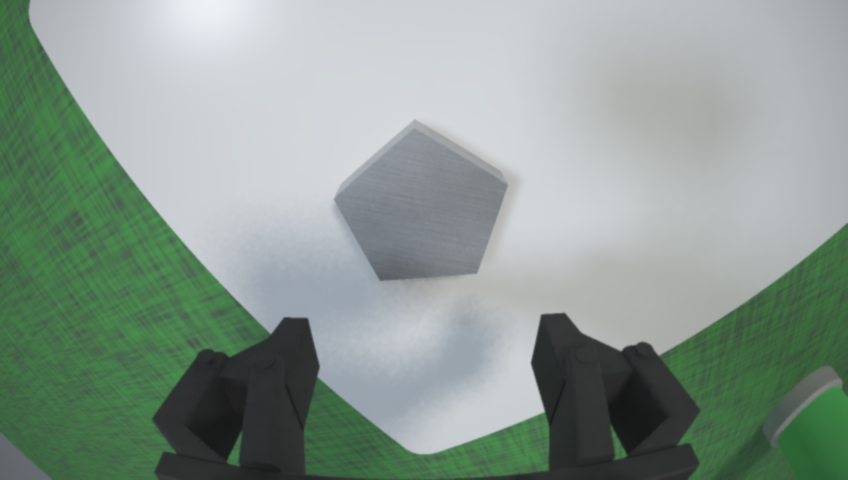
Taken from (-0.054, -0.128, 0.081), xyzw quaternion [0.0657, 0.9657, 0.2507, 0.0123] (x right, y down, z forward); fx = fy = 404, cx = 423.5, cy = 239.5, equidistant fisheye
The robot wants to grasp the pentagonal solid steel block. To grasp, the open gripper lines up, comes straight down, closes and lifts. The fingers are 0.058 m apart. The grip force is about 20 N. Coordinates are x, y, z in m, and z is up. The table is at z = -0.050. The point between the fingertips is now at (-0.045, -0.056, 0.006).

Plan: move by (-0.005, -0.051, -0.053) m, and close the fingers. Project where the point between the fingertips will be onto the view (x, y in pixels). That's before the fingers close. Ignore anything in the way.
(418, 101)

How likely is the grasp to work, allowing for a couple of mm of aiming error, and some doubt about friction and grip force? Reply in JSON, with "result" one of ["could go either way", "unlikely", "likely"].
{"result": "unlikely"}
